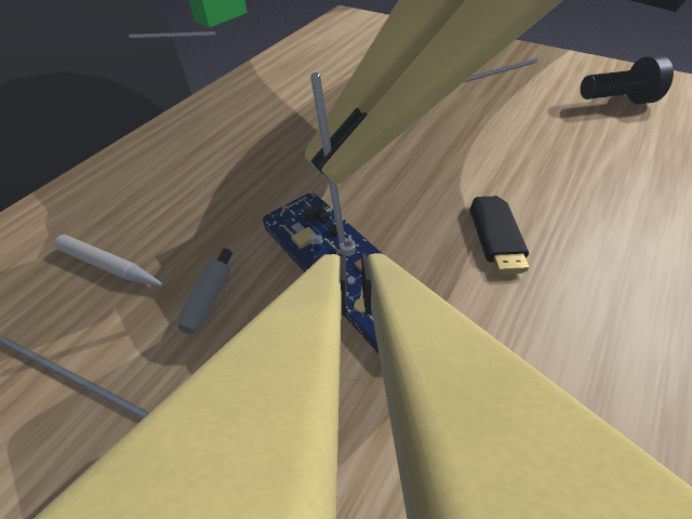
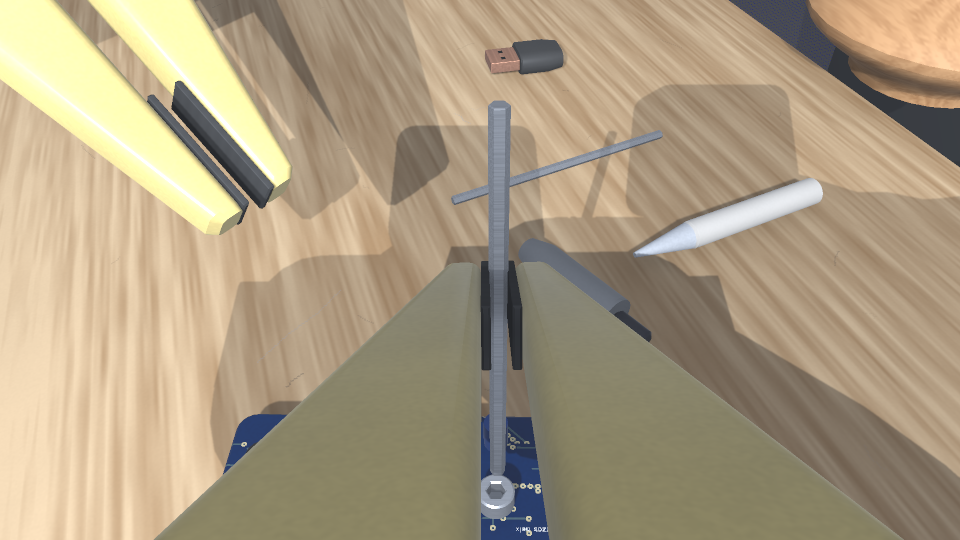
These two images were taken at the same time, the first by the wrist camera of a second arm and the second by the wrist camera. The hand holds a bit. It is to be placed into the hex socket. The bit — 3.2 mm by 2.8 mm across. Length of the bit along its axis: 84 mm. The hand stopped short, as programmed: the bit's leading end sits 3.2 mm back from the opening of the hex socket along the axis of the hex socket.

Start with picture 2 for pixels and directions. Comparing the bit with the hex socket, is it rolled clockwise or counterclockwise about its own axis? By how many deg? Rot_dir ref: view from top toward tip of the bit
2° counterclockwise
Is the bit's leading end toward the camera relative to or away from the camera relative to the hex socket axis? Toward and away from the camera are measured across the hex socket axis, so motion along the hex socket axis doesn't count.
Away
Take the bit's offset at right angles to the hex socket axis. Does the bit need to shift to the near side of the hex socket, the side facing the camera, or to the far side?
near
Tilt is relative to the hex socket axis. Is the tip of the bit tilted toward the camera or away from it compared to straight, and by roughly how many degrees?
Toward the camera, 5°
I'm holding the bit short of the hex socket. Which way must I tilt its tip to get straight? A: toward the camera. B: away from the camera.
B
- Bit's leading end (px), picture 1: [342, 241]
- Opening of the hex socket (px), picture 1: [347, 243]
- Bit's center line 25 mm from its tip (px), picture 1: [336, 204]
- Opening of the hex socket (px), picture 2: [495, 490]
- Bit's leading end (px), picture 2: [497, 470]
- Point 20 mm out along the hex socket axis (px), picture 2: [496, 436]
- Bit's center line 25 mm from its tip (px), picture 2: [497, 390]
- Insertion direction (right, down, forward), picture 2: [0.01, 0.72, 0.70]
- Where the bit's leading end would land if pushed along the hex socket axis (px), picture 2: [497, 479]
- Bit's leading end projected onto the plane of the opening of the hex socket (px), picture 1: [342, 245]
